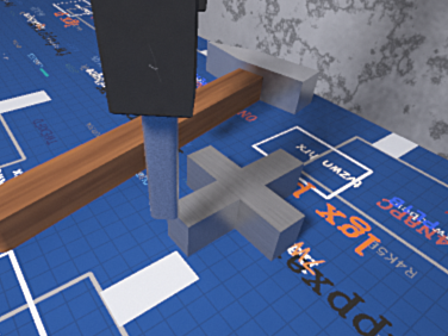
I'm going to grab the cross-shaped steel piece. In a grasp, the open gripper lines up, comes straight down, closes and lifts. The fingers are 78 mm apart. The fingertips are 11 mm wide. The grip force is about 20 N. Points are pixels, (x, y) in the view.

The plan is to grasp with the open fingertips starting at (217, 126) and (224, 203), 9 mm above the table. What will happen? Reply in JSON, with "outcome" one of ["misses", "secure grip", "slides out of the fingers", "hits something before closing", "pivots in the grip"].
{"outcome": "hits something before closing"}
